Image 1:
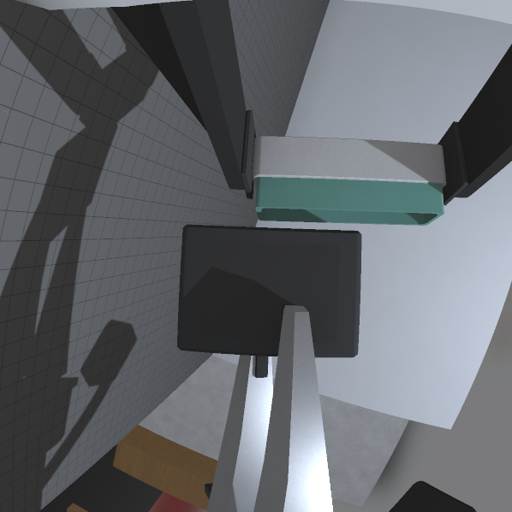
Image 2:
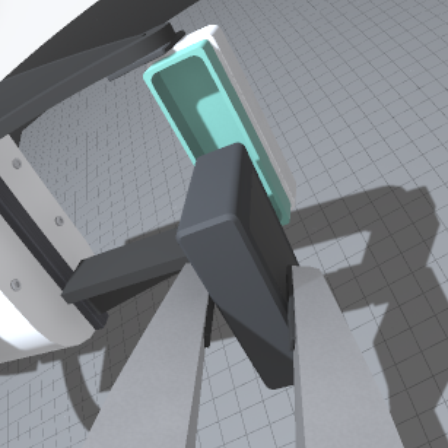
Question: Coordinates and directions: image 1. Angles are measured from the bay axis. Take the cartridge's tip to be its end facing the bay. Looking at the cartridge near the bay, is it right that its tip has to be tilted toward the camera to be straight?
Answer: No

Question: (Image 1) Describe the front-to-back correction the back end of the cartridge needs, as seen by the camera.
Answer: Leaning toward the camera

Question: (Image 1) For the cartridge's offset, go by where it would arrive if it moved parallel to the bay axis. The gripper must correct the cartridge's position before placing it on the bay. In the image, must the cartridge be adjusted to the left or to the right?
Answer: To the right

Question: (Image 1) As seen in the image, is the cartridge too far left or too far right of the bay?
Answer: Too far left
